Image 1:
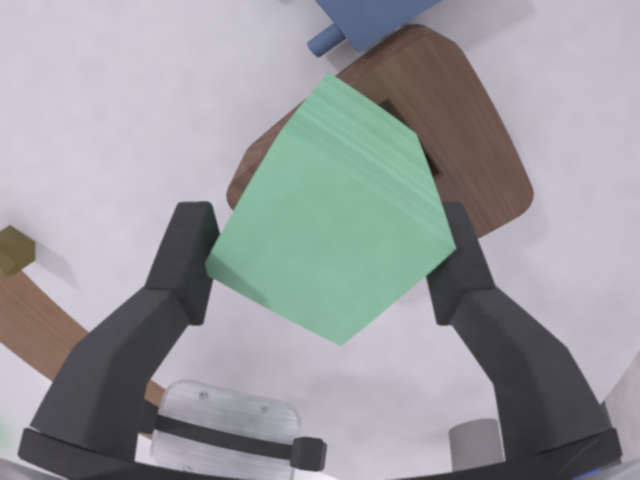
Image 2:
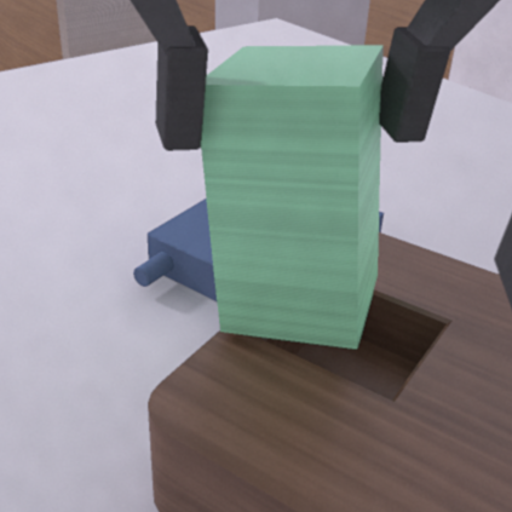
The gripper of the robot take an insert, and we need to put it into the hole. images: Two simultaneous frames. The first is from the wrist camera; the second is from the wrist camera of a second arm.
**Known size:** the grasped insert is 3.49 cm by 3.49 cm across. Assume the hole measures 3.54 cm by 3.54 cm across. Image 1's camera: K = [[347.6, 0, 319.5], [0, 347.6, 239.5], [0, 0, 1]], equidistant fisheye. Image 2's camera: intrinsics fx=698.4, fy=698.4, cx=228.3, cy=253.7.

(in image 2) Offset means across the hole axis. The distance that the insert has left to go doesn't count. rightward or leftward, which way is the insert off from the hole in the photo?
leftward
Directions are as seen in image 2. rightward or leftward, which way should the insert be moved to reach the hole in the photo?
rightward
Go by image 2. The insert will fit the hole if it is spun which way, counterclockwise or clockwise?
clockwise
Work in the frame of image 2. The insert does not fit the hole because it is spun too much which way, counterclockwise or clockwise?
counterclockwise
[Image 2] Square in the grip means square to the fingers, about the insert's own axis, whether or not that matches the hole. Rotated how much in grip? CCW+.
-33°
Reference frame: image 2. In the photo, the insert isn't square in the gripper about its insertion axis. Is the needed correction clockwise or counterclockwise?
Counterclockwise
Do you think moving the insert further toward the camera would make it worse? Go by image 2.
No
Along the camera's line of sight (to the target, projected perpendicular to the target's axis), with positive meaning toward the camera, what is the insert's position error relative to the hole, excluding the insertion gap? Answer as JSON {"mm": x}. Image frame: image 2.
{"mm": -4}
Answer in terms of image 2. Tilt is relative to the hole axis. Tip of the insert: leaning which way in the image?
Right
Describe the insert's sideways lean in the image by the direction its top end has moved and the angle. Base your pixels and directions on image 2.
Left, 7°
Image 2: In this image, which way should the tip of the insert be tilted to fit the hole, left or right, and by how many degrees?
Left, 7 degrees
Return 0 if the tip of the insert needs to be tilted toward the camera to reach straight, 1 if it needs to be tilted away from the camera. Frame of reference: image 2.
1
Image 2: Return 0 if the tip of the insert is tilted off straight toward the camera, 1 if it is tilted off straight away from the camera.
0
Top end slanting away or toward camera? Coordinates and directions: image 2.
away
